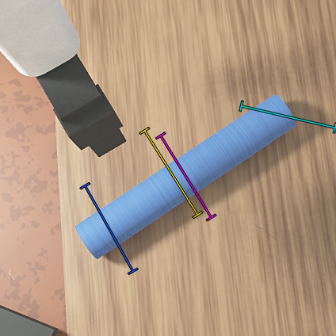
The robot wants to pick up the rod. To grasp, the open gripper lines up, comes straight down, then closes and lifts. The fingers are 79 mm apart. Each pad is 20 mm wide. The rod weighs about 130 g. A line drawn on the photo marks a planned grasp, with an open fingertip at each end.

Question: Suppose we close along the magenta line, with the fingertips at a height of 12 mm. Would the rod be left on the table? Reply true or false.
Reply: false
